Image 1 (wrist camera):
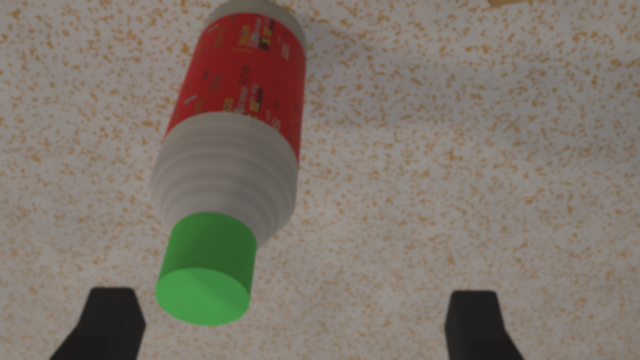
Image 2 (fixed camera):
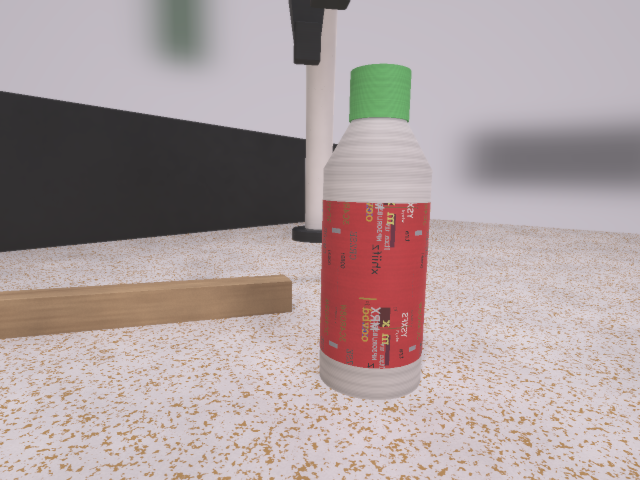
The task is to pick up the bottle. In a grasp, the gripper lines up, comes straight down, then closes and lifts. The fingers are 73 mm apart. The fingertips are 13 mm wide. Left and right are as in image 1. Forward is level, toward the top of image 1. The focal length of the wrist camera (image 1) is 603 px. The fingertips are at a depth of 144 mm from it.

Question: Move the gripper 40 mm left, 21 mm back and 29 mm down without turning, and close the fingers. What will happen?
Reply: It's held firmly, and lifts cleanly.

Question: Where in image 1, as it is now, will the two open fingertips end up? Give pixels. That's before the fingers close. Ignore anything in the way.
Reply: [46, 267] and [288, 269]

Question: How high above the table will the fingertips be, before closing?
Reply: 141 mm

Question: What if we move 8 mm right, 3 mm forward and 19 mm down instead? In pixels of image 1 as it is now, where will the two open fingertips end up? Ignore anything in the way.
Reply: [187, 239] and [470, 240]
